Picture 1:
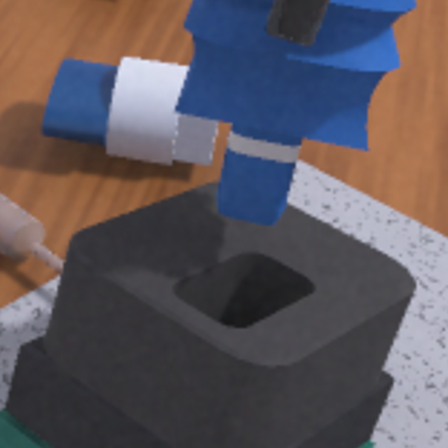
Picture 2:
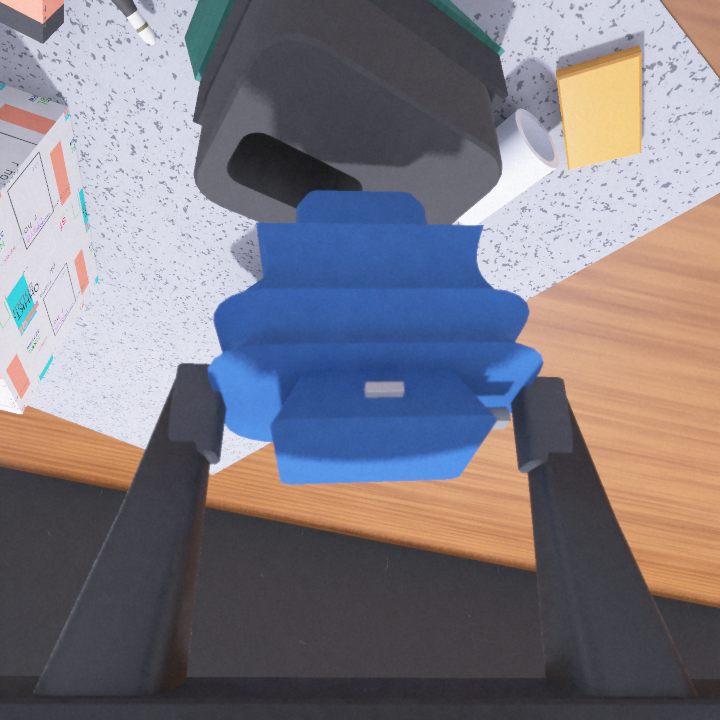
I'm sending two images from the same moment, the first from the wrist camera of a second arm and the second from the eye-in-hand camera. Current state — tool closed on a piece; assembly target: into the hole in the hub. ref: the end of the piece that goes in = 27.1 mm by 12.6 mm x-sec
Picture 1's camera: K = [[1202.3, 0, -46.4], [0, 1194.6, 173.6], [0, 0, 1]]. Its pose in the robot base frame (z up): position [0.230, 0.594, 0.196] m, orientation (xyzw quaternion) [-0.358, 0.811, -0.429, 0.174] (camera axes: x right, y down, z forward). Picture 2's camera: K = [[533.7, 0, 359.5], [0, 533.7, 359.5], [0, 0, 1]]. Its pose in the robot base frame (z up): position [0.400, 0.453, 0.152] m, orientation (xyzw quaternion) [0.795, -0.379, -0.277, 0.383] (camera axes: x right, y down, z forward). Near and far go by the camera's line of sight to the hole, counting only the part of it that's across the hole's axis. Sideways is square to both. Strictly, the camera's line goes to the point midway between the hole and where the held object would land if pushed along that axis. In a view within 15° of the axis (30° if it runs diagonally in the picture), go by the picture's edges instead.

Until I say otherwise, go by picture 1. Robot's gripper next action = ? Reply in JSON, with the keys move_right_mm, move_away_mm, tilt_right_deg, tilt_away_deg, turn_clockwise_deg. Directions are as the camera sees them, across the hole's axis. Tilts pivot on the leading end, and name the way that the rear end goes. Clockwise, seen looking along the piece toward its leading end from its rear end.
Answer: {"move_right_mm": 4.6, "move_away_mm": -14.0, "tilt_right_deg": 4, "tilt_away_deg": -2, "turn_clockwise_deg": 30}
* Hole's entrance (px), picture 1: (245, 287)
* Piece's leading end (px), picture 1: (249, 197)
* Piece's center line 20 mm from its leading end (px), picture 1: (271, 102)
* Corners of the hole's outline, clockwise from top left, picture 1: (162, 288), (253, 247), (324, 286), (235, 333)
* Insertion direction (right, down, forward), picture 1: [-0.17, 0.88, 0.44]
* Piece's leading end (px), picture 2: (359, 210)
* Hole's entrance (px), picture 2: (296, 180)
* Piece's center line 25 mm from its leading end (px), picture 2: (366, 300)
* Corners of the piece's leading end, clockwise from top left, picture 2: (305, 190), (415, 191), (408, 229), (306, 228)
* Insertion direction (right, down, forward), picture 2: [-0.02, -0.89, 0.46]
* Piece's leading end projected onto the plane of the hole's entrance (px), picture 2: (358, 171)
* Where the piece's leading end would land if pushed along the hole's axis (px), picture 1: (232, 248)

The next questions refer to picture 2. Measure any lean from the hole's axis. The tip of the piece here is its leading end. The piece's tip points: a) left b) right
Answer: a
